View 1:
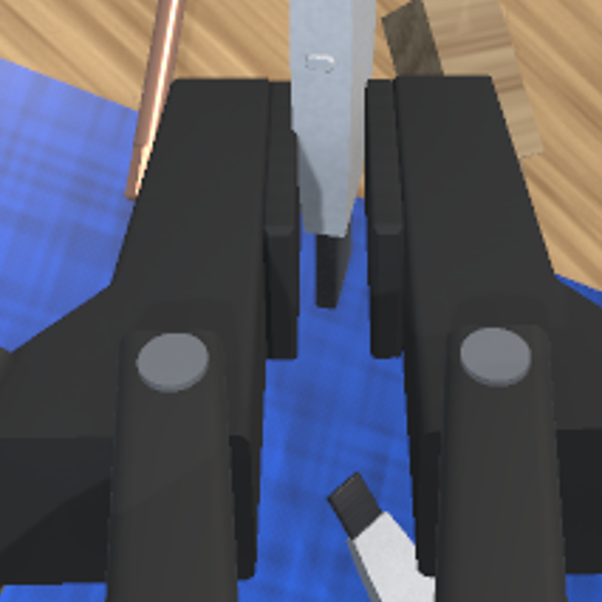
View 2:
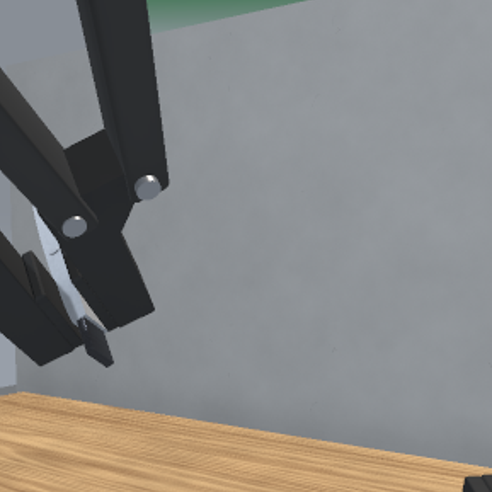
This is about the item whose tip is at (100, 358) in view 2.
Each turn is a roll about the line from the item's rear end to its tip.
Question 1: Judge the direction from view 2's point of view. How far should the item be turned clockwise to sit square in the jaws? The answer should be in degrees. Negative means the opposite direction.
+11.4
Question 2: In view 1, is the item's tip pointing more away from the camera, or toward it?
away
